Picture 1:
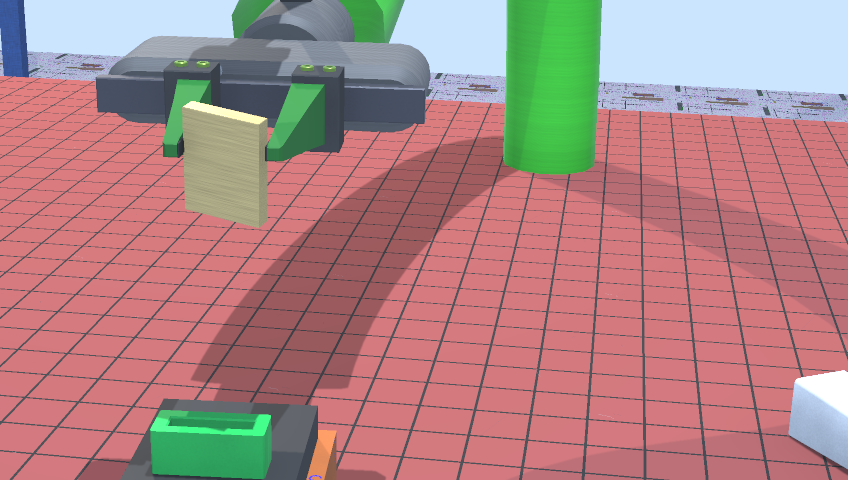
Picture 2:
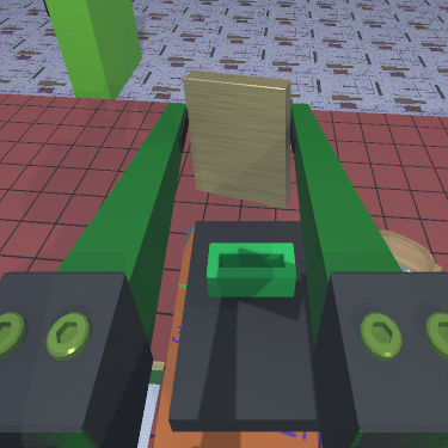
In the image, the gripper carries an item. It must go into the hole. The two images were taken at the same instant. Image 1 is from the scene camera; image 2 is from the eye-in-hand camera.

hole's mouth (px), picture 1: (211, 422)
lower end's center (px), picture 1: (226, 215)
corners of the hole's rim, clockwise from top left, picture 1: (171, 416), (255, 420), (251, 428), (167, 425)
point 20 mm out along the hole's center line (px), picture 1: (209, 367)
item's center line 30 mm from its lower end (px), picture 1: (225, 132)
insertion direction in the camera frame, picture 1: [-0.02, 0.95, 0.32]
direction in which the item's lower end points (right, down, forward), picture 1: [-0.05, 0.87, 0.48]
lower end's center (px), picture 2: (242, 193)
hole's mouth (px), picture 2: (251, 259)
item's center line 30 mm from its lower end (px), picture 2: (237, 103)
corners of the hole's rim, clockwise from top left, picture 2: (219, 252), (283, 252), (284, 266), (218, 266)
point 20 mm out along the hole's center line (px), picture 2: (251, 231)
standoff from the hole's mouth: 66.8 mm
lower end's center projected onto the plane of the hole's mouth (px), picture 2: (244, 305)
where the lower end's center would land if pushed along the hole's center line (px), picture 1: (230, 398)
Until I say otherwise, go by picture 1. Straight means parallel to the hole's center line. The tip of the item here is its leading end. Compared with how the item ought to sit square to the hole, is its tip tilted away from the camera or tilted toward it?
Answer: Away from the camera
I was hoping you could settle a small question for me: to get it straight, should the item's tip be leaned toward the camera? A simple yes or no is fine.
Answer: Yes
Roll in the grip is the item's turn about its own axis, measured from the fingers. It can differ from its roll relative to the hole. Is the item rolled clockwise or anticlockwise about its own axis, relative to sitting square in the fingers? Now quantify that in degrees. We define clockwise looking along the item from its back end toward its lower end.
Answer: clockwise, 20°
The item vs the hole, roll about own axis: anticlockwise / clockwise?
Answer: clockwise
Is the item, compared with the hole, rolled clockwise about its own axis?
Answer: yes
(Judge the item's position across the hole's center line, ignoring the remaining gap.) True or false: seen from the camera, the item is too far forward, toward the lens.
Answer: False
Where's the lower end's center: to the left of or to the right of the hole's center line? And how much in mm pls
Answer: right, 6.7 mm
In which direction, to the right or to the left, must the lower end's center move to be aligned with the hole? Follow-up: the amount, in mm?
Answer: left, 6.7 mm
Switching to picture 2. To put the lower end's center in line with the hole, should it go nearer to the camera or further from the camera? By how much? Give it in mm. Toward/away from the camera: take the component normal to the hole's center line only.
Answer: further, 19.2 mm
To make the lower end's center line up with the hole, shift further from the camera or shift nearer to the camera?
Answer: further
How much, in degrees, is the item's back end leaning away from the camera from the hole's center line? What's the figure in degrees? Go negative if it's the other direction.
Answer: +10
